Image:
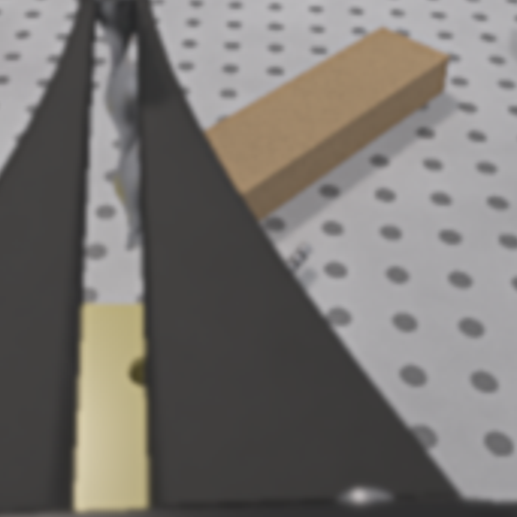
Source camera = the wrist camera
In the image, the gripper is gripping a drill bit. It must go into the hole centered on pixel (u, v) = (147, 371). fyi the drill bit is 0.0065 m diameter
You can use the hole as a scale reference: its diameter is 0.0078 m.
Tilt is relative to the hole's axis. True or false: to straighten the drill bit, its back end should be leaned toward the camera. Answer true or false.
true
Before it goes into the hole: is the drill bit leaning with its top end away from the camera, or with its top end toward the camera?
away
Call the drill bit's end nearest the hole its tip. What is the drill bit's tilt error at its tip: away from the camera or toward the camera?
The tip is off by 4° toward the camera.
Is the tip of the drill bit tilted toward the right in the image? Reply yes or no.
yes
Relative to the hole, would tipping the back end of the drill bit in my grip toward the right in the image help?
Yes
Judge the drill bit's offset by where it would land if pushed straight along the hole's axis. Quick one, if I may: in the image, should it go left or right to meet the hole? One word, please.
right
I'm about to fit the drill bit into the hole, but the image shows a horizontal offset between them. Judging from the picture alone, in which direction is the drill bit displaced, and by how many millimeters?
Left, 1.4 mm.
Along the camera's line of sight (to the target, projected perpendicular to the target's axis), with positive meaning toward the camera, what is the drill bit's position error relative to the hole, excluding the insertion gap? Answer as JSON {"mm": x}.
{"mm": 7.0}
